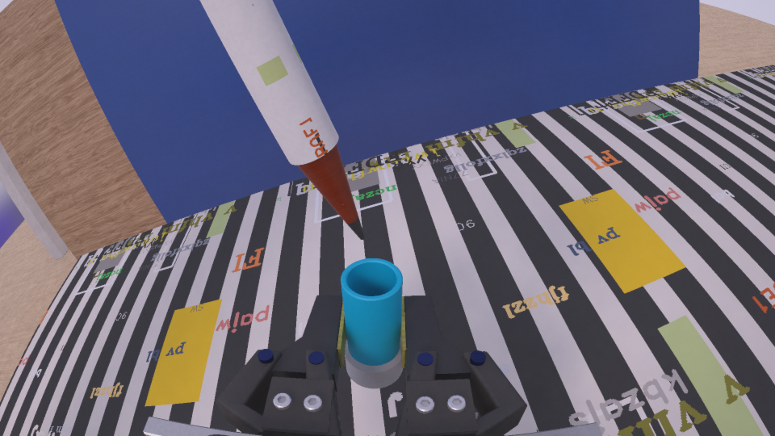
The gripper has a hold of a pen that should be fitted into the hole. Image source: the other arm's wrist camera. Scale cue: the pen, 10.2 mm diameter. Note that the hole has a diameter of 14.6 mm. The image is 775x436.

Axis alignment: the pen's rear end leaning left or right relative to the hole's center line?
Left

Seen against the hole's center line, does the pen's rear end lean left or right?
Left

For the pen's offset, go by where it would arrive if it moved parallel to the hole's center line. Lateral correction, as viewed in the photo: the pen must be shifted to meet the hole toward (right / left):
Right

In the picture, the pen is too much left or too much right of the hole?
Too much left

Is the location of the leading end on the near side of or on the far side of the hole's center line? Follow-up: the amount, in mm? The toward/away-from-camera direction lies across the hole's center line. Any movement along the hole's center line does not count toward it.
17 mm to the near side

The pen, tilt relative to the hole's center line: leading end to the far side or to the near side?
Far side

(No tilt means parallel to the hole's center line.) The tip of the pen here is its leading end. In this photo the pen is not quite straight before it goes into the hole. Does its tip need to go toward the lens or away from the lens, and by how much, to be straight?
Toward the lens, 4°
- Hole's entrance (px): [371, 277]
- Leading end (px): [362, 238]
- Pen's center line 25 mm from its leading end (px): [310, 142]
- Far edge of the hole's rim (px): [371, 261]
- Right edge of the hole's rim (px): [396, 276]
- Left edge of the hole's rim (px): [346, 278]
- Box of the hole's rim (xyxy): [347, 261, 396, 295]
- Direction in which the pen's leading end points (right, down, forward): [0.34, 0.72, 0.60]
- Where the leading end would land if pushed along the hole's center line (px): [366, 322]
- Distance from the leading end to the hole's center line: 17 mm
